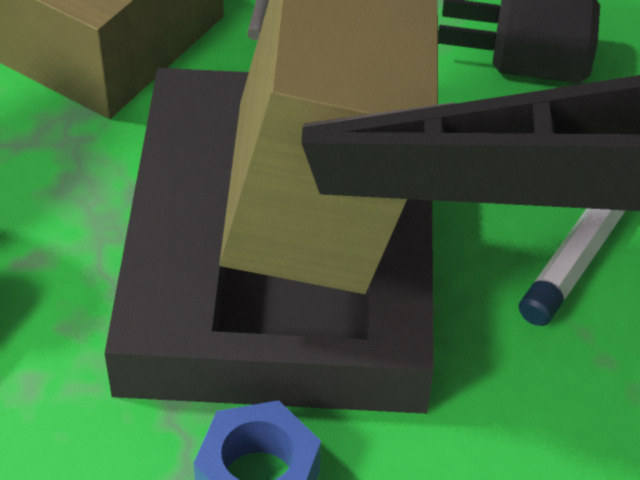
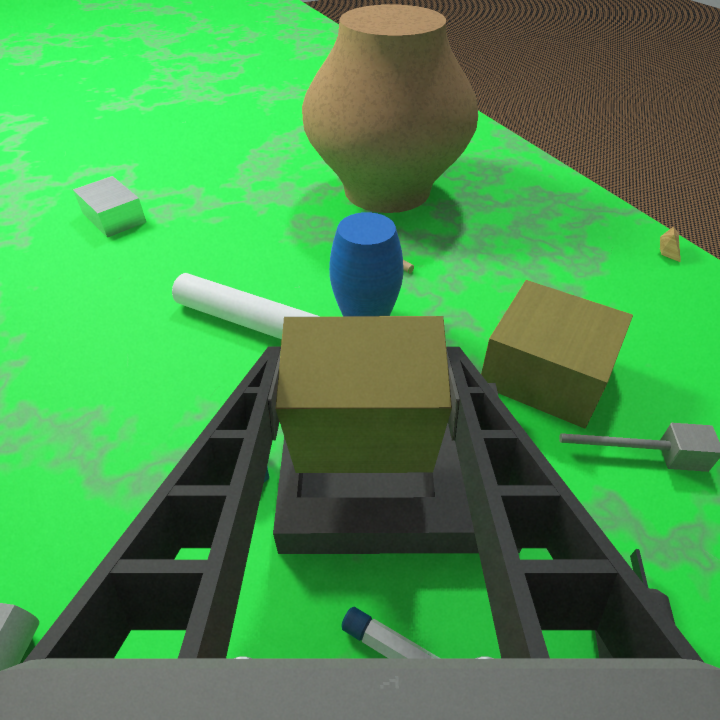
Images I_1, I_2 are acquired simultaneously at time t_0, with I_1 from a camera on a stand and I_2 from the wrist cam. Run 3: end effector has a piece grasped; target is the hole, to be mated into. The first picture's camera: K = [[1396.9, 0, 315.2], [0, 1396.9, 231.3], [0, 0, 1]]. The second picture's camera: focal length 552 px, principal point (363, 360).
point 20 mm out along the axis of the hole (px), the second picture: (365, 430)
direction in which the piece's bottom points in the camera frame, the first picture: [-0.23, 0.63, 0.74]
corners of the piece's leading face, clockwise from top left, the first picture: (240, 103), (371, 130), (364, 294), (218, 266)
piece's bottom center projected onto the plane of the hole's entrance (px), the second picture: (364, 459)
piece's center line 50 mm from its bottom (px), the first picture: (352, 44)
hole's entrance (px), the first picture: (296, 245)
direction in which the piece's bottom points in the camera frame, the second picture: [0.00, 0.52, 0.85]
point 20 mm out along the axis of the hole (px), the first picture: (297, 192)
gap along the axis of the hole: 19.8 mm
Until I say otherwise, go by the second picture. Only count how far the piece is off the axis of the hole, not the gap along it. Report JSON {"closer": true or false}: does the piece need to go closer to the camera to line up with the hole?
{"closer": false}
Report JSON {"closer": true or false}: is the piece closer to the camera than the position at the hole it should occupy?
{"closer": true}
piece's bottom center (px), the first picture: (299, 194)
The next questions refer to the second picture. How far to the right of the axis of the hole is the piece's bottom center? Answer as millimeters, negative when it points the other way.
-0.6
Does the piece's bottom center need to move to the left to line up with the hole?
no
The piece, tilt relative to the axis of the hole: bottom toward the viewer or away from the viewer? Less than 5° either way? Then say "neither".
away
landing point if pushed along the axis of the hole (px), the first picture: (299, 247)
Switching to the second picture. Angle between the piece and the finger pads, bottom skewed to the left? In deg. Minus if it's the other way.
0
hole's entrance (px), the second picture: (365, 458)
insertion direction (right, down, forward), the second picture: [0.00, 0.69, 0.72]
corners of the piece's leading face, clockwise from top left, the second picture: (300, 395), (427, 394), (432, 472), (295, 473)
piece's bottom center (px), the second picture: (364, 432)
